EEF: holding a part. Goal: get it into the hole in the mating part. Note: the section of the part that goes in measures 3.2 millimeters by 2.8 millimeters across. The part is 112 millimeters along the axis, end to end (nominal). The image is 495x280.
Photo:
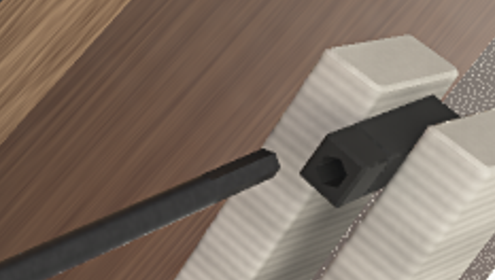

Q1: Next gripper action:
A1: Tilt the part's back end 9.2° nearer to the camera, pivoting on its leading end. Twist it 4.6° anticlockwise, as seen from its back end. Move the part 3 mm toward the bottom of the picture and 3 mm nearer to the camera. Then guide it straight in.
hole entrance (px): (331, 171)
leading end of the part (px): (269, 162)
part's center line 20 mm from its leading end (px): (135, 221)
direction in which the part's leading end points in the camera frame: [0.79, -0.28, 0.54]
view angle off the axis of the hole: 32.4°
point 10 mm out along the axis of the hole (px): (279, 192)
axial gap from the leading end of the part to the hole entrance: 5 mm
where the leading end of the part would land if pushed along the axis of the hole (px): (295, 152)
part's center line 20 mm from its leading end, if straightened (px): (155, 205)
